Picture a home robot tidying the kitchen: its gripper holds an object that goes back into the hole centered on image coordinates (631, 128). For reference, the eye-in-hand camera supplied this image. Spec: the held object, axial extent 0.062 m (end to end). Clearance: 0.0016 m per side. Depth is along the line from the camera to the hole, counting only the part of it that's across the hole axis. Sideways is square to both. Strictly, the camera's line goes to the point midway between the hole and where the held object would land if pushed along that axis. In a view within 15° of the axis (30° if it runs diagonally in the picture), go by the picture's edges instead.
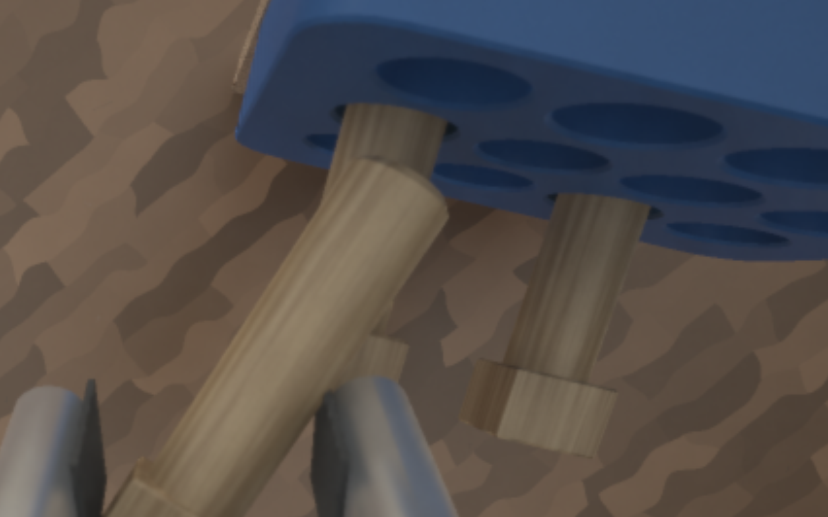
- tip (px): (403, 181)
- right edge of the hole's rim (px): (717, 139)
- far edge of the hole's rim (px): (616, 146)
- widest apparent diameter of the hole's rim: 172 px
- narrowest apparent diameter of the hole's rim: 43 px
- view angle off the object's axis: 74 degrees
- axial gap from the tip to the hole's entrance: 10.9 mm
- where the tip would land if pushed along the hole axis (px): (429, 92)
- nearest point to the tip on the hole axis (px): (599, 220)
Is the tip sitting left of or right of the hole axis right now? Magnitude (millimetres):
left, 23.1 mm
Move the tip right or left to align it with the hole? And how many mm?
right, 23.1 mm
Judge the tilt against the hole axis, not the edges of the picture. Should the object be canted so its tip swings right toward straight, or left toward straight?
Left
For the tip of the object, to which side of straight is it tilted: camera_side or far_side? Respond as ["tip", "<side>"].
["tip", "far_side"]
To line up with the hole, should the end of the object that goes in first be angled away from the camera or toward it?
toward
